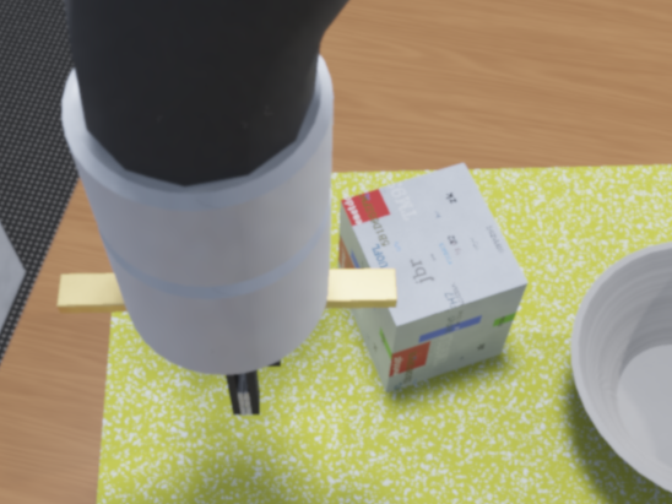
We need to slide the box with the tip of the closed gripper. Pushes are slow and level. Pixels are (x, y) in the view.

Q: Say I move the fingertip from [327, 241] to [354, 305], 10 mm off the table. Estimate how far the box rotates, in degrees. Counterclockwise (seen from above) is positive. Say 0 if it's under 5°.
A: 29
